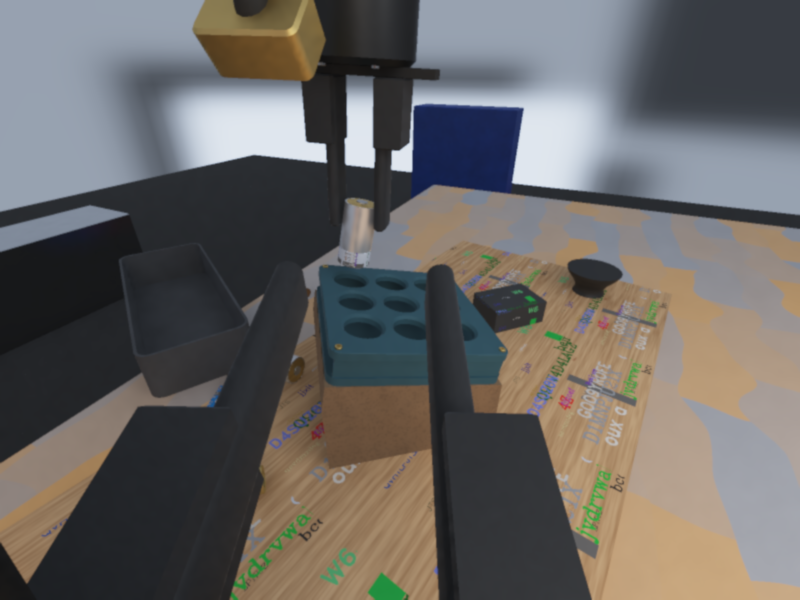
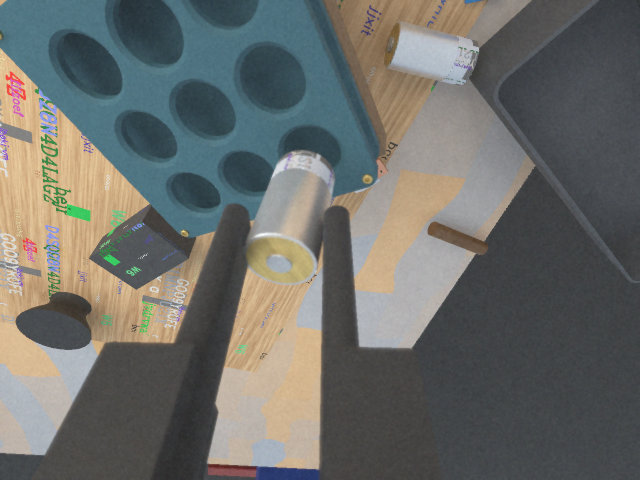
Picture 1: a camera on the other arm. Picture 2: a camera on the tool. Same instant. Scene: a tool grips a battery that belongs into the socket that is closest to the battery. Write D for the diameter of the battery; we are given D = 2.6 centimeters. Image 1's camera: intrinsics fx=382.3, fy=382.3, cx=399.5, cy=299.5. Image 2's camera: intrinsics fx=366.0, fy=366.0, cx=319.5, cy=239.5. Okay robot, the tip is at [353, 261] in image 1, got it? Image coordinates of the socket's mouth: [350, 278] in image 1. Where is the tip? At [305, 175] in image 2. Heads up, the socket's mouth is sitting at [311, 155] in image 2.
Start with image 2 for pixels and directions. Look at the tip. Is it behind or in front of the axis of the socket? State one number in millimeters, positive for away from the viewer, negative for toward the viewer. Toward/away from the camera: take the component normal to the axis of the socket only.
-0.1
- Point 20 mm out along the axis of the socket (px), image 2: [303, 181]
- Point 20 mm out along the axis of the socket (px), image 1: [353, 257]
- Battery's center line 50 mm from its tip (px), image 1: [361, 202]
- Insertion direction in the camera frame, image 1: [-0.19, 0.87, 0.46]
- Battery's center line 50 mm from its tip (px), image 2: [279, 261]
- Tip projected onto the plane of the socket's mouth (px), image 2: [311, 155]
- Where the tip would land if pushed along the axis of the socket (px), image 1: [350, 278]
